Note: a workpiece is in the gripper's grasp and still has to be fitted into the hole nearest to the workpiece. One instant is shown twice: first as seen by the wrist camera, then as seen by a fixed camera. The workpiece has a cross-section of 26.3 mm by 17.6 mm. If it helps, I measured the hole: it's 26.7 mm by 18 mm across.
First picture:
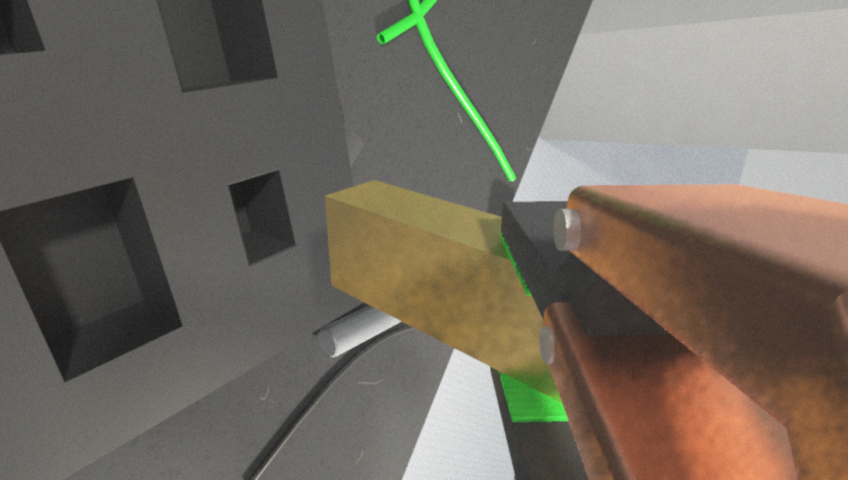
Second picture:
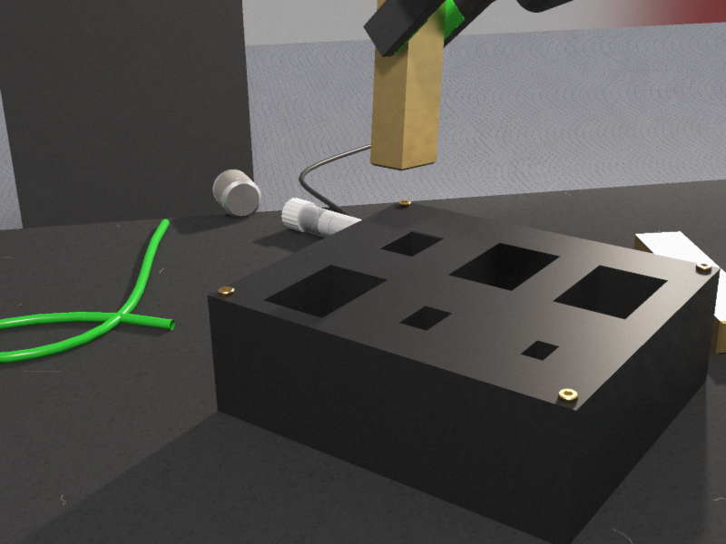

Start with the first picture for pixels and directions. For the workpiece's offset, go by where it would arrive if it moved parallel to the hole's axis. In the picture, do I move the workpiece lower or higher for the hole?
Move it lower in the picture.
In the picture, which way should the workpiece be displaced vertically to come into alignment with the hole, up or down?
Down
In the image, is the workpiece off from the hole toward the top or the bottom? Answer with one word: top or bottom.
top
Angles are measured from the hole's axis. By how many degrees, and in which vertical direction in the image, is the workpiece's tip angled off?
5.4° up
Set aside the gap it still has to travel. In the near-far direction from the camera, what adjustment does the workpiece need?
Move it nearer the camera.
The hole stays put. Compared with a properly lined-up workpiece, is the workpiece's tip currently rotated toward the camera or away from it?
The tip is rotated 3.8° toward the camera.
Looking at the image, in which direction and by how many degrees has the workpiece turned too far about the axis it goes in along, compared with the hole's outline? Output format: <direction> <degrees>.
clockwise 2.7
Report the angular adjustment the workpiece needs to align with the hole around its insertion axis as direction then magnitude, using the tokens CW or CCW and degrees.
CCW 2.7
